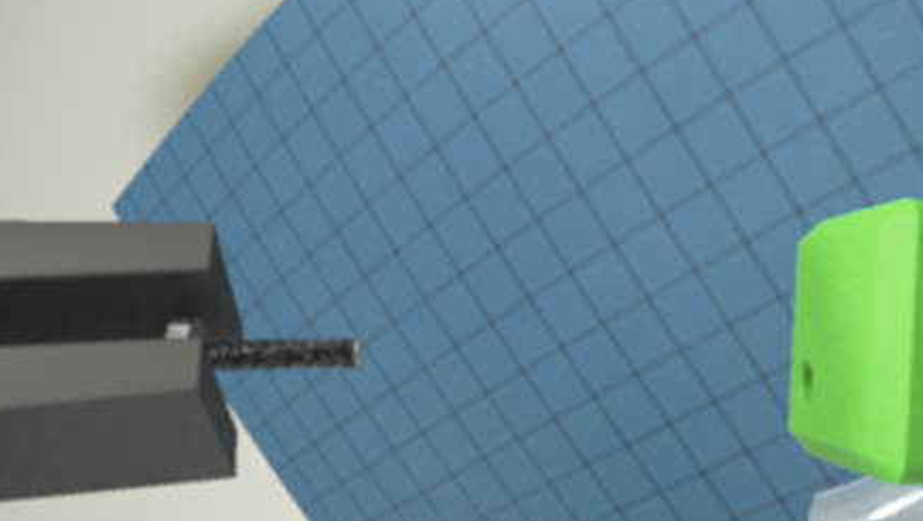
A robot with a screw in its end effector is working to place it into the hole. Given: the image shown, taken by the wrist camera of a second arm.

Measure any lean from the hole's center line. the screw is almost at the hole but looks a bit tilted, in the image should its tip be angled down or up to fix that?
its tip should be angled down.

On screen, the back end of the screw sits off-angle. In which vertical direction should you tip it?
Up

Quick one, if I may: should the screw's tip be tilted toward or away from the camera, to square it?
Away

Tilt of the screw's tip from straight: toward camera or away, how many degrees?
Toward, 4°

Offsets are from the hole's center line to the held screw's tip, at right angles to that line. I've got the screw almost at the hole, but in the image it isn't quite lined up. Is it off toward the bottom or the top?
top

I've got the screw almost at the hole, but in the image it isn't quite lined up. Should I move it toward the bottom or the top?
bottom
